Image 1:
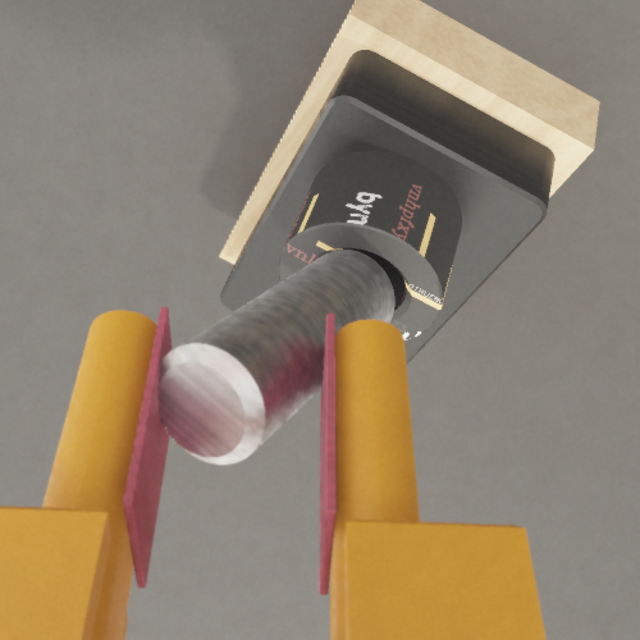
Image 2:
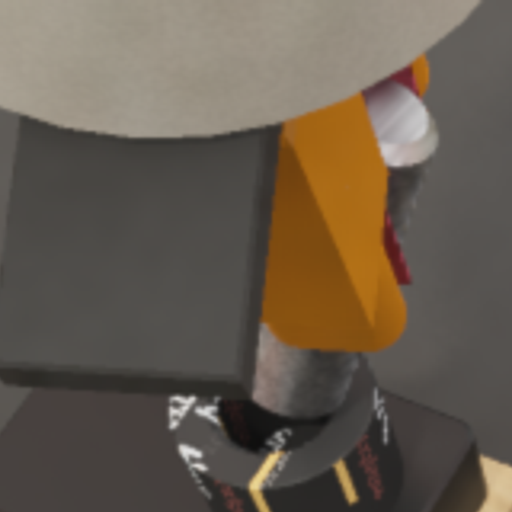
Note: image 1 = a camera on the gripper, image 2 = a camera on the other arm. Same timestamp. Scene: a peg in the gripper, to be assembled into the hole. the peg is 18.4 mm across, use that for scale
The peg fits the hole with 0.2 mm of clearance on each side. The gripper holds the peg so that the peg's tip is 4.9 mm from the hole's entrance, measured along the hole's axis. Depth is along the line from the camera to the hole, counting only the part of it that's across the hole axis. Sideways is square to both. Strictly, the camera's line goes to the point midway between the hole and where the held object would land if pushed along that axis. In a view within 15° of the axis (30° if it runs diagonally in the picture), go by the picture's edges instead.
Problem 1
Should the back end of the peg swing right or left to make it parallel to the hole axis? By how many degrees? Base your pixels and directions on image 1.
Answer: 15° right
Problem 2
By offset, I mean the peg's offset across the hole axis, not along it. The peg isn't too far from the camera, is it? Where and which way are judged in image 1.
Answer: No, it isn't.
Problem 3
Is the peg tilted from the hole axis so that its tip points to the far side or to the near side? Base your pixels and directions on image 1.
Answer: far side
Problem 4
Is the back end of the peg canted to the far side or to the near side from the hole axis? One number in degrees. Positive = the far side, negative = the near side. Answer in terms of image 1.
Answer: -23
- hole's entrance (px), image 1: (358, 288)
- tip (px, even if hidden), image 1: (353, 293)
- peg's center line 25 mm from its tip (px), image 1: (296, 337)
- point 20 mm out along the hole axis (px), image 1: (331, 364)
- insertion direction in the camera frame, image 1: [0.29, -0.68, 0.67]
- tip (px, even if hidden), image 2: (286, 382)
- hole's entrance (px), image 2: (272, 400)
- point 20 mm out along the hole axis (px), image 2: (239, 321)
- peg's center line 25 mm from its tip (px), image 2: (324, 268)
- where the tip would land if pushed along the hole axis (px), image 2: (294, 400)
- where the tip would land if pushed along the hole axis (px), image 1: (359, 275)
